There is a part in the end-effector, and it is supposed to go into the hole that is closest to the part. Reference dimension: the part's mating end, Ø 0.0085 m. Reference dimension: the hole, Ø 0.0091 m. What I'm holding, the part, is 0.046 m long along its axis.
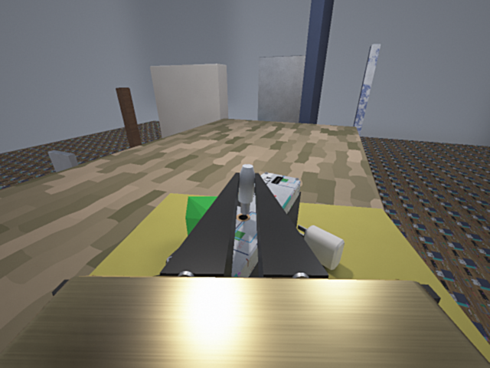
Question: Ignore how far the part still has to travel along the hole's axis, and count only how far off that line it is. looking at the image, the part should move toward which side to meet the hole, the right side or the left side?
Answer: the left side
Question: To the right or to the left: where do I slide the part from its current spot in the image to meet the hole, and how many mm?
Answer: To the left, 1.6 mm
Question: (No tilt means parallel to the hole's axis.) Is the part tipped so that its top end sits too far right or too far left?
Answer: right
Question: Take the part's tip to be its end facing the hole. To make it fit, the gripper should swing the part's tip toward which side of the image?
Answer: Right
